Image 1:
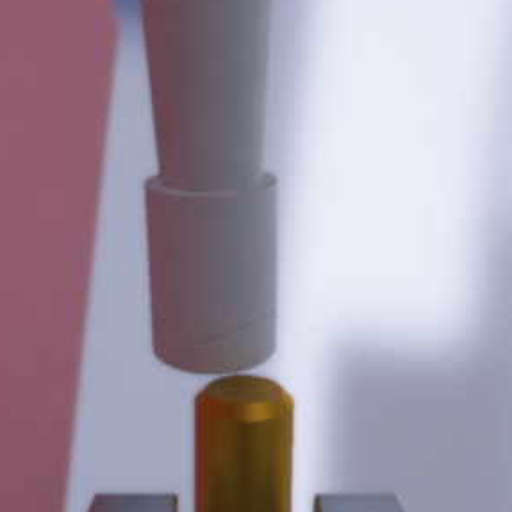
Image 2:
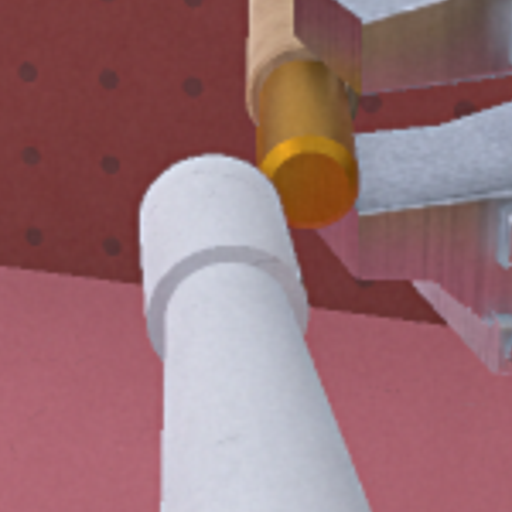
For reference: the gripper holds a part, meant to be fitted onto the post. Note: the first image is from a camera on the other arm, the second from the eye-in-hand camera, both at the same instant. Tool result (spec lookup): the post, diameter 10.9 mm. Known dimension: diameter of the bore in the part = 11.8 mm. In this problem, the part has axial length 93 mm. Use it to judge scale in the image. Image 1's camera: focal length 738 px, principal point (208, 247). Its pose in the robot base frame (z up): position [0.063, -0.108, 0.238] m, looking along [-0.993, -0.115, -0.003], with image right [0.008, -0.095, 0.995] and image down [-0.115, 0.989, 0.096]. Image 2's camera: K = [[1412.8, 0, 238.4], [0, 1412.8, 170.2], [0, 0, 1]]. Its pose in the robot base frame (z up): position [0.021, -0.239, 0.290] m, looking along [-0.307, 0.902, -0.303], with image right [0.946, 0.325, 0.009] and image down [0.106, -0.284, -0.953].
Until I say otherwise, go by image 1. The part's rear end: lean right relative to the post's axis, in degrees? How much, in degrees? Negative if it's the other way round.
-1.2

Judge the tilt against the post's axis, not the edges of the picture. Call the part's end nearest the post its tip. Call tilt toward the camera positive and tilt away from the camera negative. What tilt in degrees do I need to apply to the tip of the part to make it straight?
+6.5°

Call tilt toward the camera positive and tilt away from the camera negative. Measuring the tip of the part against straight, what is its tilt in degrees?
-6.5°

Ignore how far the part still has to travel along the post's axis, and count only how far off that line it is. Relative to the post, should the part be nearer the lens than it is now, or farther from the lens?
Nearer

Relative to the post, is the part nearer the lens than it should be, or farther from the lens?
Farther
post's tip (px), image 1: (244, 388)
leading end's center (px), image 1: (214, 346)
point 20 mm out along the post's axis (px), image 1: (246, 203)
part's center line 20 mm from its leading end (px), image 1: (210, 185)
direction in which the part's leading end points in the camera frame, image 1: [0.02, 0.95, 0.31]
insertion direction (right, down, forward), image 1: [0.00, 0.98, 0.20]
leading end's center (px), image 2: (210, 219)
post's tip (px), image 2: (309, 188)
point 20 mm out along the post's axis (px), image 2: (315, 274)
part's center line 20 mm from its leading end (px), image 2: (227, 314)
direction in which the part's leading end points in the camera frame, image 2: [-0.10, -0.41, 0.91]
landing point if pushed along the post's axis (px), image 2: (211, 215)
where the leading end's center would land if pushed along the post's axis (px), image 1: (214, 355)

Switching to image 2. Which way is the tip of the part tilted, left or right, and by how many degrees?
Left, 6.5 degrees

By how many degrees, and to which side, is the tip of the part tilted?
6.5° to the left

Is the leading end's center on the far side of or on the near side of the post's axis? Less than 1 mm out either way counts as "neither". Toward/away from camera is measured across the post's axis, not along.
far side

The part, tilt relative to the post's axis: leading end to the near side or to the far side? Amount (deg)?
1.3° to the near side
